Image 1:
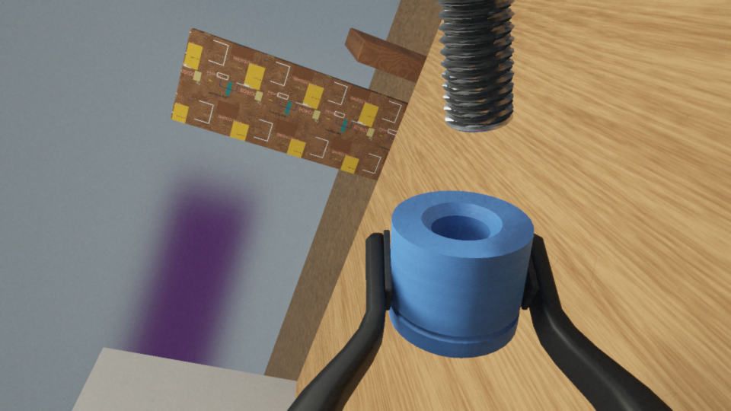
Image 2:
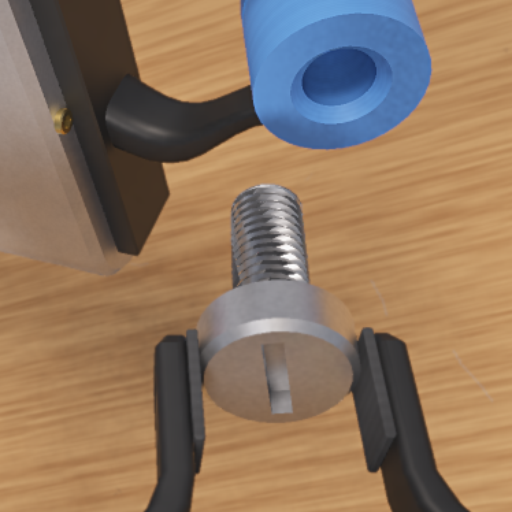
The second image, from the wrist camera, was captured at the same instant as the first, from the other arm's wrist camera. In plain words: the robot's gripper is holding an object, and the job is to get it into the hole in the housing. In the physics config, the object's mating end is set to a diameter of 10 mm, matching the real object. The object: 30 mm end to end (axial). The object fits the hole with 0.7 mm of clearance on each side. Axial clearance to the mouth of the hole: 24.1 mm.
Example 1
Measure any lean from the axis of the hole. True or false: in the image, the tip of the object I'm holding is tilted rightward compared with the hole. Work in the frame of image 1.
True
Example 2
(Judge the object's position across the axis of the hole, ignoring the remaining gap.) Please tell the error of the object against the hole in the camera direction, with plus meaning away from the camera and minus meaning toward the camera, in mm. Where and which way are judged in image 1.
-14.0 mm
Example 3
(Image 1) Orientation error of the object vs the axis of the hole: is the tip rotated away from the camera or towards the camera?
Away
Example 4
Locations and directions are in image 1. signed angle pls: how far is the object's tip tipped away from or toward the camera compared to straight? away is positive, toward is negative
+5°
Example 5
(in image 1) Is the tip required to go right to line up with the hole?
No
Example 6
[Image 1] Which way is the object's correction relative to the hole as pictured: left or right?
Left
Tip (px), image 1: (478, 120)
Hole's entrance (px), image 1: (461, 220)
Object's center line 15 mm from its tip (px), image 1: (475, 12)
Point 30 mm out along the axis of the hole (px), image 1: (477, 60)
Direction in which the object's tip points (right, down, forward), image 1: [0.14, 0.86, 0.49]
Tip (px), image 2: (265, 209)
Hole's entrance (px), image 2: (340, 86)
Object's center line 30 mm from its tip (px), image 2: (277, 379)
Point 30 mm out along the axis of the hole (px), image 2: (375, 236)
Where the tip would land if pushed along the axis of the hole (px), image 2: (249, 92)
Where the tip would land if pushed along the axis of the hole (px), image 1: (463, 259)
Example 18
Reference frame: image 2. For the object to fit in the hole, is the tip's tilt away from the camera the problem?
Yes
